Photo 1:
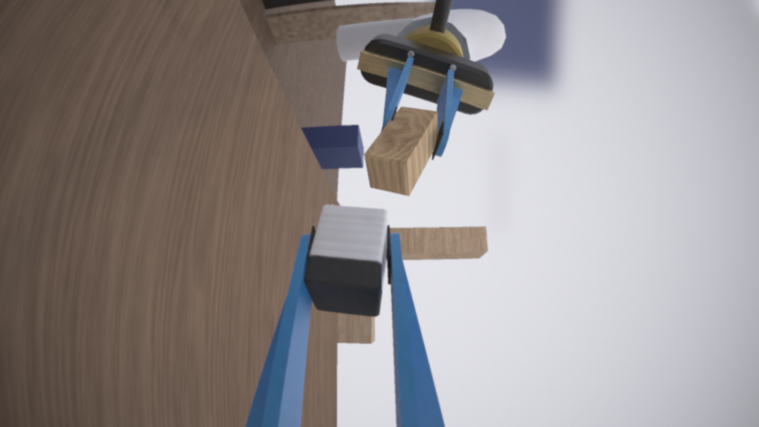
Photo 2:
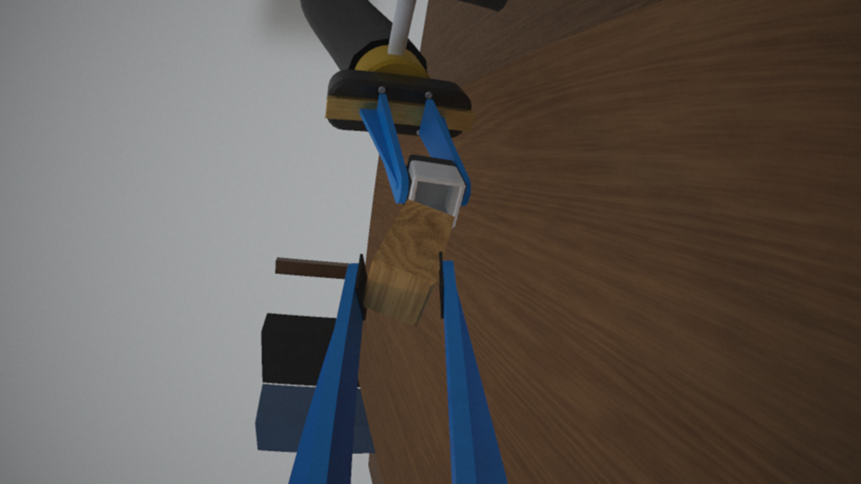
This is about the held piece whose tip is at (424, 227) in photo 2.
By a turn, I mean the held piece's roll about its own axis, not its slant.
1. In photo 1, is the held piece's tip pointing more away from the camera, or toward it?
toward

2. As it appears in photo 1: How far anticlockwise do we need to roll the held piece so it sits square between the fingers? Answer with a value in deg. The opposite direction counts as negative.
-19
